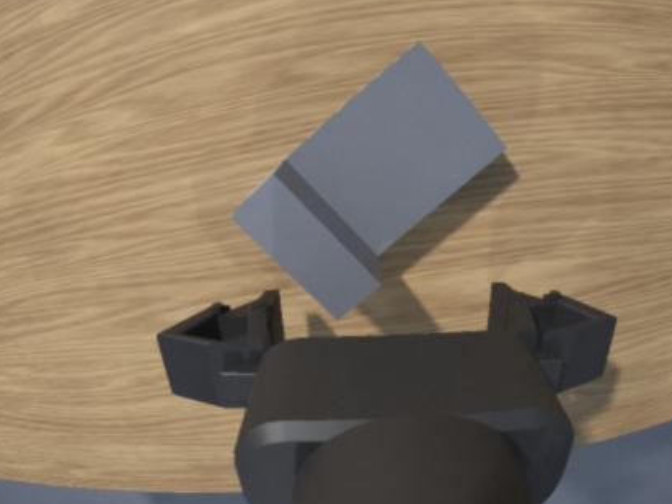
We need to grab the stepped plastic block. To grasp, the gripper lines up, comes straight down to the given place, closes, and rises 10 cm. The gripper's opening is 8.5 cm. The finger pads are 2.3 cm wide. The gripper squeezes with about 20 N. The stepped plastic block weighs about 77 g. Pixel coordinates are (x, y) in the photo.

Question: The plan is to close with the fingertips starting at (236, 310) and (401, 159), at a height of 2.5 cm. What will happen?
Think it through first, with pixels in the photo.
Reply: Way in: clear.
The fingers overlap it by 1.5 cm from their tips.
Width at the pads: 2.0 cm
Once gripped, the pads press on it head-on.
Weight: about 77 g
Center of mass: (355, 189), 2.2 cm horizontally from the middle of where it's gripped
The pads can hold that.
Answer: It's held firmly, and lifts cleanly.
